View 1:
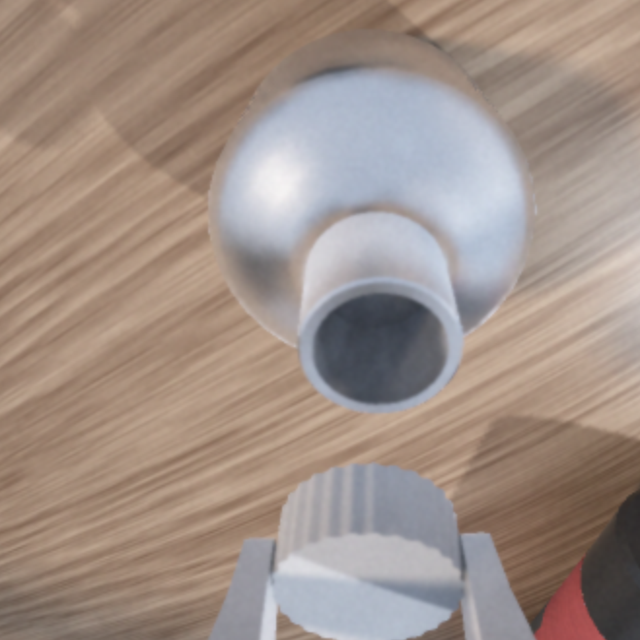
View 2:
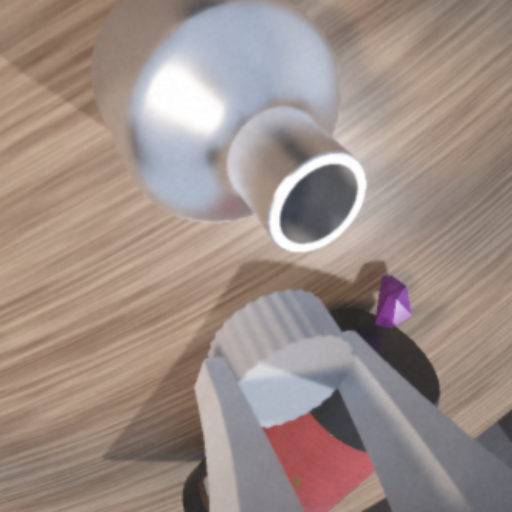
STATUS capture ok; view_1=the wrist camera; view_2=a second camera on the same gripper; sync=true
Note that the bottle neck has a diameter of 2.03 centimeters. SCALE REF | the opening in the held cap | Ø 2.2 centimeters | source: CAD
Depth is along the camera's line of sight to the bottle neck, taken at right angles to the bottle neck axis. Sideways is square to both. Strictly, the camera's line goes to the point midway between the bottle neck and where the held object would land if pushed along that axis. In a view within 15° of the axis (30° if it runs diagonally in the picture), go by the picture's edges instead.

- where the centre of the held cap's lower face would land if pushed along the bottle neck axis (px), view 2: (266, 335)
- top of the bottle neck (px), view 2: (320, 205)
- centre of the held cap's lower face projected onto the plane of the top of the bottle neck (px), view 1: (368, 521)
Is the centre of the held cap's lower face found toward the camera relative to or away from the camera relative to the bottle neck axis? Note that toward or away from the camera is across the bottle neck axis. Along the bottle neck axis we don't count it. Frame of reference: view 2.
away
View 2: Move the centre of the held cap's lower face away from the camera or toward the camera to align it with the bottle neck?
toward
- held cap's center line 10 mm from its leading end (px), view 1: (367, 577)
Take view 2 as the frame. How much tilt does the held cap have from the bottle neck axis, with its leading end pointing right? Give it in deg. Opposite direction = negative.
0.1
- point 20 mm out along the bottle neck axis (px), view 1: (388, 467)
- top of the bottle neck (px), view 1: (380, 352)
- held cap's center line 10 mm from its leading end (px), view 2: (286, 373)
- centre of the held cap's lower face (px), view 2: (268, 338)
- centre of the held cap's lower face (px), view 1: (368, 525)
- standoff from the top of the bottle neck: 0.7 mm
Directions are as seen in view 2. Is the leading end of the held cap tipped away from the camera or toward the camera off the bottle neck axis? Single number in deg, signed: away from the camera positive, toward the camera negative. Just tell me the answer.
2.5
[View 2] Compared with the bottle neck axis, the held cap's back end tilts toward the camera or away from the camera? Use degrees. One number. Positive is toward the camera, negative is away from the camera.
2.5
